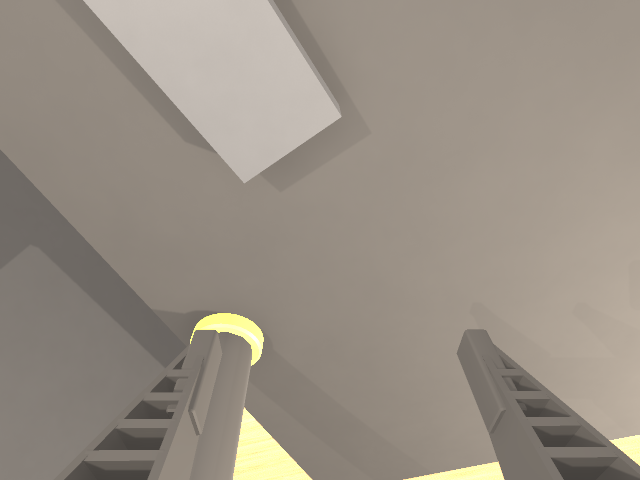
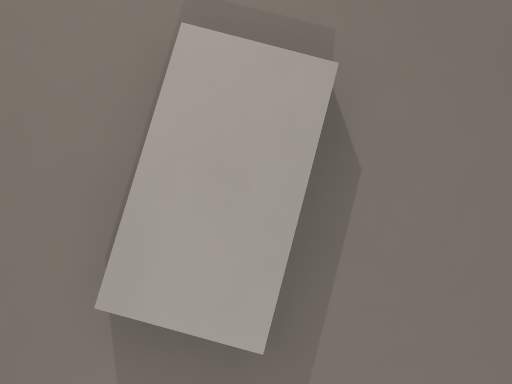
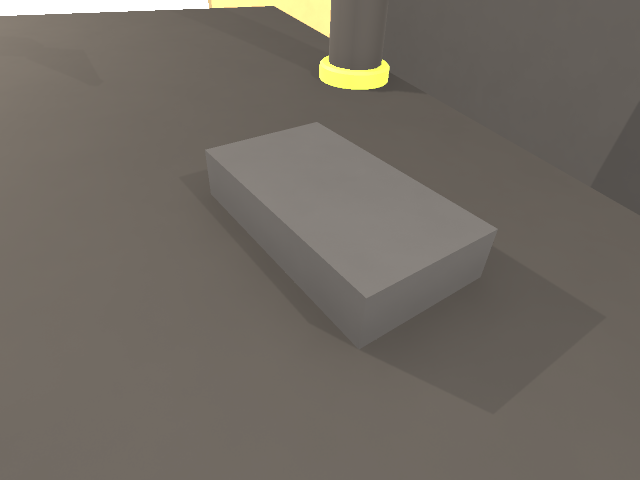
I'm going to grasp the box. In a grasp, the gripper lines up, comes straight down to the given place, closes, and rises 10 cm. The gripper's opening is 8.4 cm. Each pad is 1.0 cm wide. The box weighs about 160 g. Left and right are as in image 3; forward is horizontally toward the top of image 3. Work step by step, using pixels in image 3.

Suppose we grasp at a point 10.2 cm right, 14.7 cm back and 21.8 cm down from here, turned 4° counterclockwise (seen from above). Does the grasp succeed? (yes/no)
Open fingertips: [297, 302] and [455, 298]
Their height above the table: 1.6 cm
Way in: clear.
The fingers overlap it by 2.1 cm from their tips.
They meet a corner or a slope.
That's too steep for friction to hold.
Answer: no
